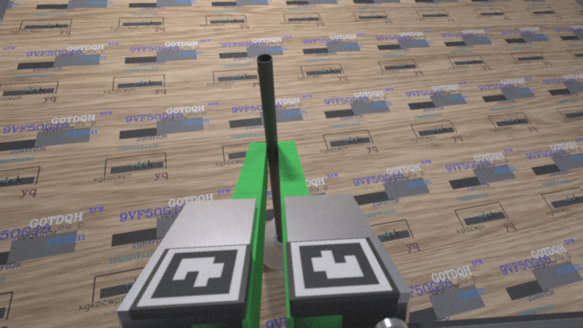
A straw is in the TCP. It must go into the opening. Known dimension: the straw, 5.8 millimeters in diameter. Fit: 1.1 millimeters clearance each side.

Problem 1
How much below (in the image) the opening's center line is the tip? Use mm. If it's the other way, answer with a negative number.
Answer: -1.1
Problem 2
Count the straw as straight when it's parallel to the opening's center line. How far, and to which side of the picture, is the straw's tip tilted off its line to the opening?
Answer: 2° to the right
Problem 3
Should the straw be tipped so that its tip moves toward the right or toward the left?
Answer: Its tip should move toward the left.
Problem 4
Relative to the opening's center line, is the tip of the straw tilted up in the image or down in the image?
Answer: down
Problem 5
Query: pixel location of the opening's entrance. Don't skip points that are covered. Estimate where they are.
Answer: (281, 237)
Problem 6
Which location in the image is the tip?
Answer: (279, 232)
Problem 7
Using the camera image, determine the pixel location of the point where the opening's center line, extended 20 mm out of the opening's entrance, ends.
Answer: (281, 235)
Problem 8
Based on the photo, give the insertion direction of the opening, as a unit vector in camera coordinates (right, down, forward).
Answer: [-0.02, 0.33, 0.94]
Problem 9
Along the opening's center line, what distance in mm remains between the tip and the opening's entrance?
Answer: Hard to tell from nearly end-on: about 23 to 51 mm. A side view would help.
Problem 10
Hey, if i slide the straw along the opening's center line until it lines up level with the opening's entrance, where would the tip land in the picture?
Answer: (280, 236)
